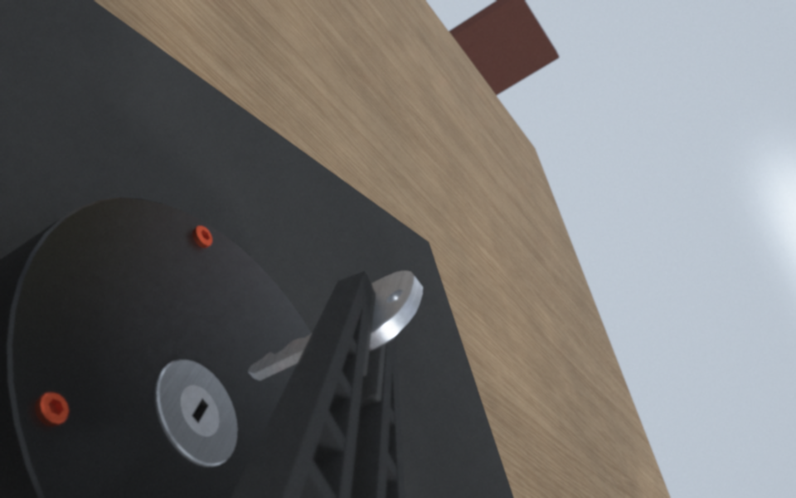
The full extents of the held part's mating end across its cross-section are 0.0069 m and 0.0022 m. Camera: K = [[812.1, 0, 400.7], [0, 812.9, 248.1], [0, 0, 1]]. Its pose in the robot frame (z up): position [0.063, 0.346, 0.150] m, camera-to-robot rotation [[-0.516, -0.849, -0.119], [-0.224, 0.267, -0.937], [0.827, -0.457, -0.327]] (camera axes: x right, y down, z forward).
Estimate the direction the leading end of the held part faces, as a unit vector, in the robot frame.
[0.02, -0.10, -0.99]
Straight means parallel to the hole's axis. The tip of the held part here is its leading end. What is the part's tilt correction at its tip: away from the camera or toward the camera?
The tip needs 5° toward the camera.
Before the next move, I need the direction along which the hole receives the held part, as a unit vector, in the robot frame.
[0.00, 0.00, -1.00]
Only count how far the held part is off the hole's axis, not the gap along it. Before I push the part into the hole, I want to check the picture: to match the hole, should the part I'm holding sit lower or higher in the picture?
lower
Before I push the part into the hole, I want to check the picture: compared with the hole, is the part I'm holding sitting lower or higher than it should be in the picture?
higher
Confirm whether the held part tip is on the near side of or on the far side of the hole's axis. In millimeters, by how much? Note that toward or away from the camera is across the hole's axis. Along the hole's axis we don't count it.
0 mm
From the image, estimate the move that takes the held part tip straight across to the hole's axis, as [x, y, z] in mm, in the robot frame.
[-2.3, 0.0, 0.0]
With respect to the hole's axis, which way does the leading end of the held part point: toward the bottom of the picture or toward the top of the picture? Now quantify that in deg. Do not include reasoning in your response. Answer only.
up, 2°
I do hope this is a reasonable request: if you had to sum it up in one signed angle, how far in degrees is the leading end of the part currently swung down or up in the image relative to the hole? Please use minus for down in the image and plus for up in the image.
+2°
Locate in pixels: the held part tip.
(252, 372)
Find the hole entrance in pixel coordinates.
(200, 410)
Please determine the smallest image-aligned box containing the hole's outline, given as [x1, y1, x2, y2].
[191, 397, 208, 423]
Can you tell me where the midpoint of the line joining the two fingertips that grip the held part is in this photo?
(367, 306)
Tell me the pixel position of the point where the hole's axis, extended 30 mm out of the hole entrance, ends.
(299, 358)
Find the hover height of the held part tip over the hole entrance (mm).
18 mm
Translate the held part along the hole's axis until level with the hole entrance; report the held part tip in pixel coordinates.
(194, 402)
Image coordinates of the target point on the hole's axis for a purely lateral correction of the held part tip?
(257, 380)
